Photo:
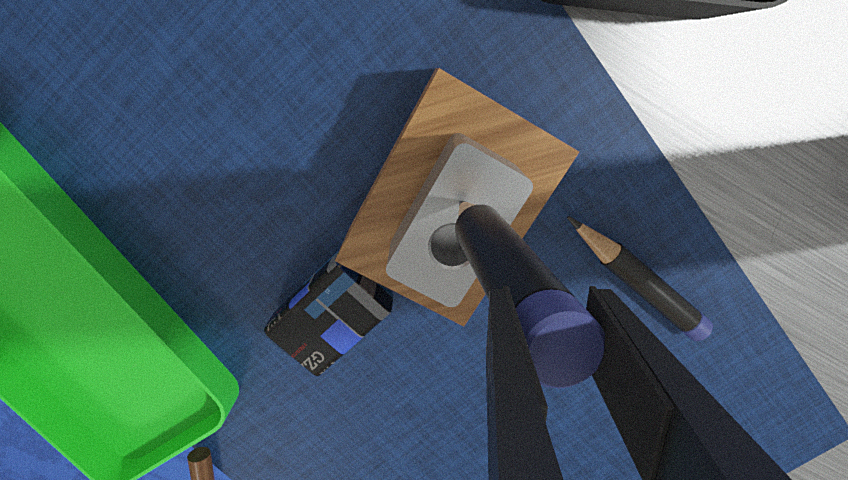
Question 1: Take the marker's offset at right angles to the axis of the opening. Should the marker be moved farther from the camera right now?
Yes
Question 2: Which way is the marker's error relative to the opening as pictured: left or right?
Right
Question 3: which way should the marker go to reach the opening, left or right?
left
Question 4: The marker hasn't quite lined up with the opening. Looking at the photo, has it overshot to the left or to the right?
It has overshot to the right.
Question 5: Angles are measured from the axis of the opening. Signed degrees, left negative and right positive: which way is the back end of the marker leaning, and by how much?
+5.3°
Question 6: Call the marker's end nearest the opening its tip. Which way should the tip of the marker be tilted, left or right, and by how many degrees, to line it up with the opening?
Right, 5.3 degrees
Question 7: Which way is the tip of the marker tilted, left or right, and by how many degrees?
Left, 5.3 degrees
